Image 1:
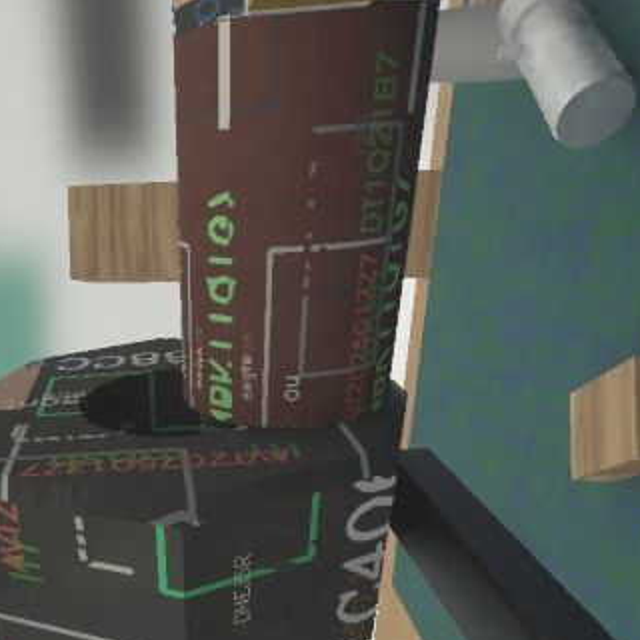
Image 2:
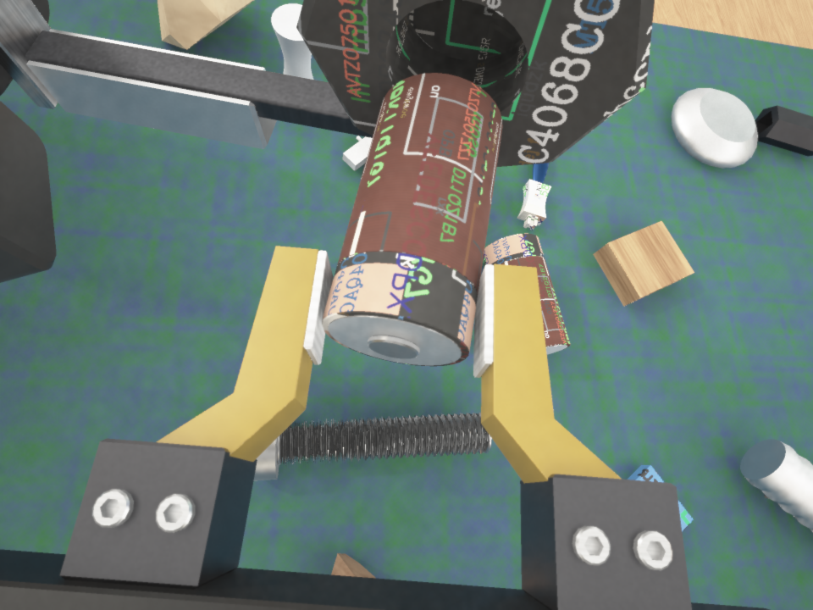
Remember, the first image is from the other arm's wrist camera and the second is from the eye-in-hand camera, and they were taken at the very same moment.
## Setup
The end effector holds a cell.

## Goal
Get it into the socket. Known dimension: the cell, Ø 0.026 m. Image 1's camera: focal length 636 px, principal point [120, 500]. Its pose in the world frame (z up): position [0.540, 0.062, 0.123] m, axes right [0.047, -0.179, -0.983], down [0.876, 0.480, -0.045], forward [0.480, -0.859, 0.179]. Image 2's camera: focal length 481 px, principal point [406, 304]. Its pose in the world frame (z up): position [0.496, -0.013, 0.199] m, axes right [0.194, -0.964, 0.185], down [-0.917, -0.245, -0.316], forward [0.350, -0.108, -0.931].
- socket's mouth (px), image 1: [177, 398]
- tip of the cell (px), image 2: [440, 122]
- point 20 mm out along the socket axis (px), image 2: [437, 153]
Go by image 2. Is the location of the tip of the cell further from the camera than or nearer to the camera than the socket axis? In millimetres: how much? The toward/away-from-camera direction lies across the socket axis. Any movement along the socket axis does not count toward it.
further, 14 mm
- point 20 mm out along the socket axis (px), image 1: [171, 240]
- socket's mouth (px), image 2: [455, 69]
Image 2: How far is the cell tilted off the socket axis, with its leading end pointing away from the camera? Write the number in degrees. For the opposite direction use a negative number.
0.0
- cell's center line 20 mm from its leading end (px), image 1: [289, 229]
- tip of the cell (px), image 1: [281, 392]
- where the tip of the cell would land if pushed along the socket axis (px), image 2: [441, 121]
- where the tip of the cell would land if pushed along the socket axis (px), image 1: [281, 395]
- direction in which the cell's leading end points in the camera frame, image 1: [0.07, 0.88, 0.47]
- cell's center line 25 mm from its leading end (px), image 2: [419, 222]
